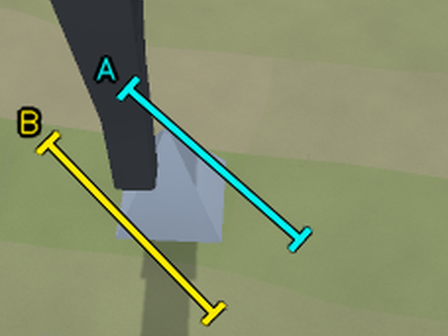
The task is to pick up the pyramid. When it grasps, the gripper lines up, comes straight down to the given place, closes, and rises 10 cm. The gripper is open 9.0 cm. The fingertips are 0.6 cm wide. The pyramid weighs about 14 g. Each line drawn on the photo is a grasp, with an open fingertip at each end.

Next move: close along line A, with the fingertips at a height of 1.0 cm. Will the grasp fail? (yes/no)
yes
